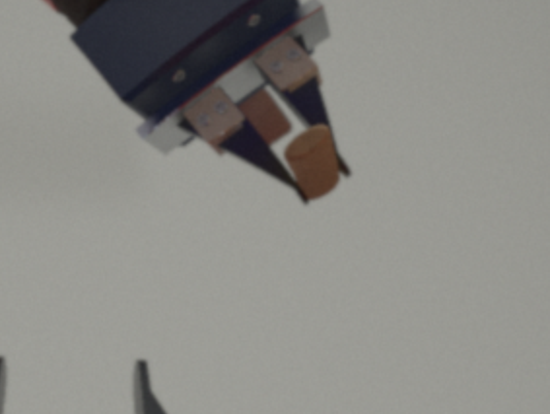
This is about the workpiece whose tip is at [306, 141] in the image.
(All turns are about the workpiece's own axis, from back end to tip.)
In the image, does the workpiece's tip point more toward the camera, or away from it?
toward
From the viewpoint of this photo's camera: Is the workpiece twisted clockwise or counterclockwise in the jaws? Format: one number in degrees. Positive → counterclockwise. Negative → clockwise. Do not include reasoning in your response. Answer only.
0
